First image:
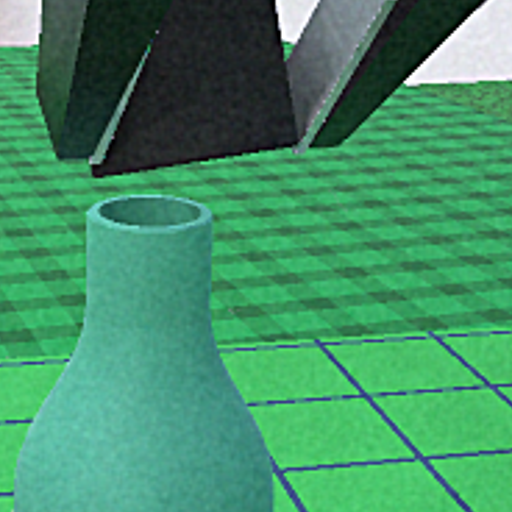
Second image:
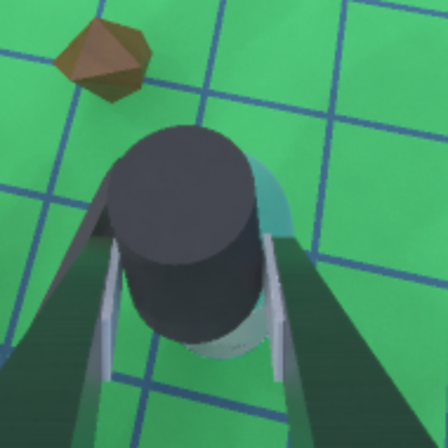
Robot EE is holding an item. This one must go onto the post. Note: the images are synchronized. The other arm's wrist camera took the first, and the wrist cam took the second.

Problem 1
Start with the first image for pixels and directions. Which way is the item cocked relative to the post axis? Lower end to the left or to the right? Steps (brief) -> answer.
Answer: Lower end at (195, 162)
10 mm back along its center line: (177, 48)
If it were straight, that would be at (199, 47)
The difference has a component of 21.8 px to the left
At about 11.7 px/mm, that's 21.8 / 11.7 = 1.9 mm
Its top leans asin(1.9 / 10) = 11° that way, so its lower end points to the right
Final answer: right

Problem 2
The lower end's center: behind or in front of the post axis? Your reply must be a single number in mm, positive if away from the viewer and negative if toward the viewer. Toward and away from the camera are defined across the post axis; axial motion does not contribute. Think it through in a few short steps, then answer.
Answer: The first image: lower end at (195, 162), post at (150, 211)
The second image: lower end at (196, 272), post at (210, 183)
Let g be the gap along the axis, d the offset away from the first image's camera, and s the offset to the right in the first image
s ≈ 4.0 mm
In the first image it looks 4.3 mm out along the axis: 0.96 g + 0.28 d = 4.3
In the second image it looks -10.5 mm out along the axis: 0.24 g + 0.83 d - 0.5 s = -10.5
Solving: g = 8.2 mm, d = -12.6 mm
Final answer: -12.6

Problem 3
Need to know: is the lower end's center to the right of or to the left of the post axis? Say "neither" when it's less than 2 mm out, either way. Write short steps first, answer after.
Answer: Lower end at (195, 162), post at (150, 211)
Gap along the axis ≈ 8.2 mm
Pushed straight on, it lands at (192, 253)
Its miss has a component of 43.7 px to the right
Scale that way ≈ 10.79 px/mm
Offset = 43.7 / 10.79 = 4.1 mm
Final answer: right

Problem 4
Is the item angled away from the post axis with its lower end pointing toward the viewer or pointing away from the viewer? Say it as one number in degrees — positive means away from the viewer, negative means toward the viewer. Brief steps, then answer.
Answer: If it were straight, the item would be seen about 76° from end-on
It's seen about 90° from end-on
Its top leans 90 - 76 = 14° away from the viewer, so its lower end points toward the viewer
Final answer: -14
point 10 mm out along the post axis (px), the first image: (152, 111)
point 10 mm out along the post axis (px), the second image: (208, 164)
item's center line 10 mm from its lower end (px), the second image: (188, 231)
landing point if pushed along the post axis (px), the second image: (198, 284)

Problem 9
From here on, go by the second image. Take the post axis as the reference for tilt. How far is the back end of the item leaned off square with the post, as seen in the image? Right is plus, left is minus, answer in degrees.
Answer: -4°

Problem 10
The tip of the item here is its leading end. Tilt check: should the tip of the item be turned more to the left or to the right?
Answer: left

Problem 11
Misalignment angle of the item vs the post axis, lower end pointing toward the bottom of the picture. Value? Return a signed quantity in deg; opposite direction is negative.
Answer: 18

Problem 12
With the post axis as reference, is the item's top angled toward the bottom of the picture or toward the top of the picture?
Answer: up
